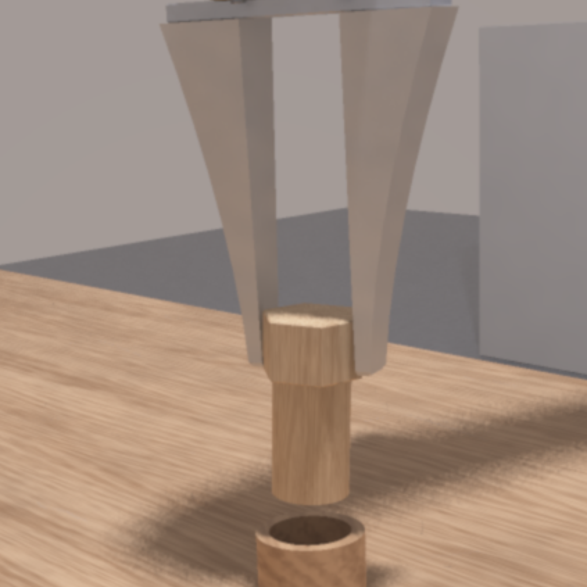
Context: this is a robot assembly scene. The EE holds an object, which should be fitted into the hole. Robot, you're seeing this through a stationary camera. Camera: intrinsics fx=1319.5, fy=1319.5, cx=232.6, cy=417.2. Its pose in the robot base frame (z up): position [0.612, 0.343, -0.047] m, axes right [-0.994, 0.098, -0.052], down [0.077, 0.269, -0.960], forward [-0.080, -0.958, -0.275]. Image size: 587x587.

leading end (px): (310, 491)
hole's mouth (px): (310, 530)
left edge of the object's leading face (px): (272, 490)
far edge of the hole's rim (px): (309, 515)
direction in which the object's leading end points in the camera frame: [0.01, 0.95, 0.30]
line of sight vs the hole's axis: 69°
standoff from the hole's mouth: 14 mm
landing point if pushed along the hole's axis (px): (311, 529)
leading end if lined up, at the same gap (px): (308, 492)
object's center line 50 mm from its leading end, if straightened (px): (304, 347)
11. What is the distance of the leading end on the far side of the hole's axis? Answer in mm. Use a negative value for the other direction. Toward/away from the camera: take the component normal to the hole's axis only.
1
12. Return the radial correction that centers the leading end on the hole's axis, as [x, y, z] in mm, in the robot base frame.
[0.7, 1.0, 0.0]
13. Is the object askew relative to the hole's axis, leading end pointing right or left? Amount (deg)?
left, 3°
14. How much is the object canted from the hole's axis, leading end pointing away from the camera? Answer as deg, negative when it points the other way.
1
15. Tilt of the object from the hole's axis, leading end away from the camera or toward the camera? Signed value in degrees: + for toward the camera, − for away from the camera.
-1
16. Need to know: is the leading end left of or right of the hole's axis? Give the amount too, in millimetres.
right, 1 mm
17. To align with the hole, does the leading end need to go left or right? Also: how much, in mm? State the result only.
left, 1 mm
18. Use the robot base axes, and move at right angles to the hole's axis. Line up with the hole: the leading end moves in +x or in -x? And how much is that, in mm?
+x, 1 mm
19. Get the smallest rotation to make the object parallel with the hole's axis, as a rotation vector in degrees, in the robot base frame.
[2, 2, 0]
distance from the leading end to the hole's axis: 1 mm
